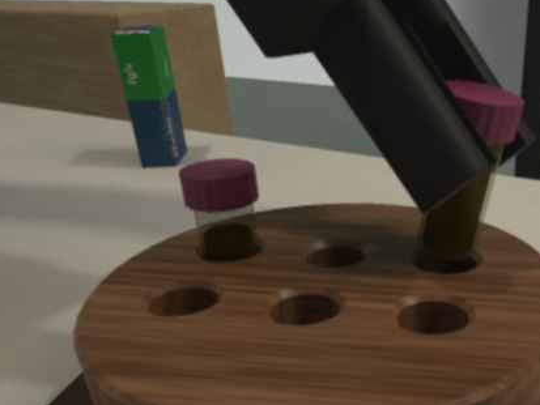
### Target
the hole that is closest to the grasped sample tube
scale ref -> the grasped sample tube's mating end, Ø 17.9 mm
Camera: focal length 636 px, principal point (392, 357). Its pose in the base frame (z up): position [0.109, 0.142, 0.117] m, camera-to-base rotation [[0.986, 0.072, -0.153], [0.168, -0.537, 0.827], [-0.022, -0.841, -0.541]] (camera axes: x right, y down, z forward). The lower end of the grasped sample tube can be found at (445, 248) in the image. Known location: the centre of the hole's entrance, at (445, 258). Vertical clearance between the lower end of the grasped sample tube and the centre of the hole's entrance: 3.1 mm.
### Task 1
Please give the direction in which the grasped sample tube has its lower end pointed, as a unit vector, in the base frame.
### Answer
[-0.19, 0.03, -0.98]
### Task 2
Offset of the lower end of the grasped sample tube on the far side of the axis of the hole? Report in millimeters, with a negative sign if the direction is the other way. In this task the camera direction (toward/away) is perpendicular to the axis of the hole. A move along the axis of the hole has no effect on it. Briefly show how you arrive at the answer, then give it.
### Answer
Lower end at (445, 248), hole at (445, 258)
Gap along the axis ≈ 3.1 mm
Pushed straight in, it lands at (445, 258)
Its miss has a component of 0.2 px away from the camera
Scale that way ≈ 1.35 px/mm
Offset = 0.2 / 1.35 = 0.1 mm
Answer: 0.1
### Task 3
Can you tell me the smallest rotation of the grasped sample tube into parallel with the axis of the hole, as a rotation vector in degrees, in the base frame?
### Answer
[-1, -11, 0]
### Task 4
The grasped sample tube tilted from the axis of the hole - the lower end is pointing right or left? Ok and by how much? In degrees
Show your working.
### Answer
Lower end at (445, 248)
30 mm back along its center line: (468, 150)
If it were straight, that would be at (448, 146)
The difference has a component of 20.6 px right
At about 3.66 px/mm, that's 20.6 / 3.66 = 5.6 mm
Its tail end leans asin(5.6 / 30) = 11° that way, so its lower end points left
Answer: 11 deg left
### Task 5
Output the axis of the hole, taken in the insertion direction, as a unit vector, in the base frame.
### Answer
[0.00, 0.00, -1.00]
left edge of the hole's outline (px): (414, 257)
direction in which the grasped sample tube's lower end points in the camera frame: [-0.16, 0.80, 0.58]
